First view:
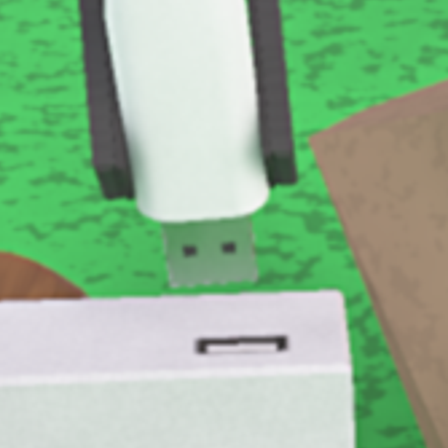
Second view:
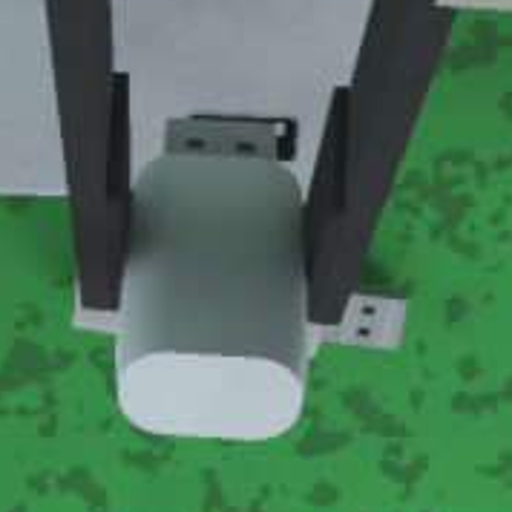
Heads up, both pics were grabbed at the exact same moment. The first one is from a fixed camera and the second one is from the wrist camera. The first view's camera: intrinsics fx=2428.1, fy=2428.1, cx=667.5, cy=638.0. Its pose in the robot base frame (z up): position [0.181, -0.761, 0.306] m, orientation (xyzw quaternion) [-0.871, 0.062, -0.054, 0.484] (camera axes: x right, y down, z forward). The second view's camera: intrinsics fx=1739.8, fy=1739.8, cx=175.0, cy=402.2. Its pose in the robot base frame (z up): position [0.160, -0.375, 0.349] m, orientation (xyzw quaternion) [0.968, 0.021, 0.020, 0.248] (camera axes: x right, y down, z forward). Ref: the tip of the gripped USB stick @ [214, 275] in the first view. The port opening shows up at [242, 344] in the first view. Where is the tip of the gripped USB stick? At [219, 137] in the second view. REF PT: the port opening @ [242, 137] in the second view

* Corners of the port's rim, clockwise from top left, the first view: [196, 338], [286, 335], [287, 350], [196, 354]
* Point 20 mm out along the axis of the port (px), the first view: [233, 211]
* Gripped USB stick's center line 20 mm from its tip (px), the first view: [195, 149]
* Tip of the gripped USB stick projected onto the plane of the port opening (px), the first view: [218, 335]

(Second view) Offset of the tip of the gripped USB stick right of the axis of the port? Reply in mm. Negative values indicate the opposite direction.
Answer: -2

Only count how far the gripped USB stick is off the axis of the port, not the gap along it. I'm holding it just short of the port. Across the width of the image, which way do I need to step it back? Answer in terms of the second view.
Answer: To the right.
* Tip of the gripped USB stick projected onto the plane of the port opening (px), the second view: [215, 109]
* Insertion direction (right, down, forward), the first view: [-0.03, 0.85, 0.53]

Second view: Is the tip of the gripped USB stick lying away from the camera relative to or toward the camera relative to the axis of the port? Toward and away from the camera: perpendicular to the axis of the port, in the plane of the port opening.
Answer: Toward
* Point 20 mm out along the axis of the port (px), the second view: [254, 203]

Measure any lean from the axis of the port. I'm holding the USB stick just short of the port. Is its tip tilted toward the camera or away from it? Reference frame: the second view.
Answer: Toward the camera.

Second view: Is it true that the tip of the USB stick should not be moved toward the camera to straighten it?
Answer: Yes
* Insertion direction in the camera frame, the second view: [-0.03, -0.48, 0.88]

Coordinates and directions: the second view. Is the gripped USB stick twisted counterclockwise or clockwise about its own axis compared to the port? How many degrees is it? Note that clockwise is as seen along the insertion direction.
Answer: 0°
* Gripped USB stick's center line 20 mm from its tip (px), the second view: [216, 236]

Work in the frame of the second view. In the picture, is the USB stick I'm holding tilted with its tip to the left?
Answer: No

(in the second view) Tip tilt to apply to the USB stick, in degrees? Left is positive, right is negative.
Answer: +5°
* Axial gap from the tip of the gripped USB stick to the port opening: 9 mm
